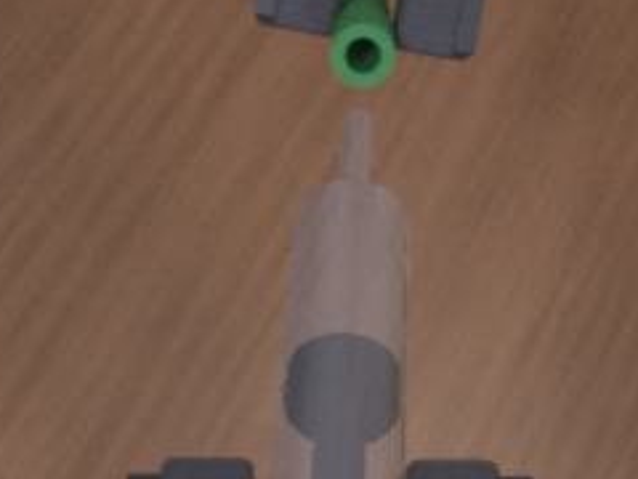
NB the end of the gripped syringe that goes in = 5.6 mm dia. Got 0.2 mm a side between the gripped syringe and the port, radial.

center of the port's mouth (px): (363, 55)
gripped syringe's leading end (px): (358, 120)
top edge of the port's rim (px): (363, 37)
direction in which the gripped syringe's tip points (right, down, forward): [0.05, -0.67, 0.74]
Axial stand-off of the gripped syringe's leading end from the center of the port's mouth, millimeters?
Unclear when looking along the axis: probably 5 to 31 mm. A side view would help.
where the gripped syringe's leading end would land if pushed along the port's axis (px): (358, 83)
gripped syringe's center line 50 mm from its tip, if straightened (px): (360, 230)
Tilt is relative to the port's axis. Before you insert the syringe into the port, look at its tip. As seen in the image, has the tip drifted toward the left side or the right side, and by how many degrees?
The right side, 2 degrees
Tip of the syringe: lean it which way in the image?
Left
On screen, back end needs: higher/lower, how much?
Higher, 22°
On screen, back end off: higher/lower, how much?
Lower, 22°
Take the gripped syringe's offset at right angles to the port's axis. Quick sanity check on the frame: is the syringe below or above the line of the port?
Below
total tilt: 22°
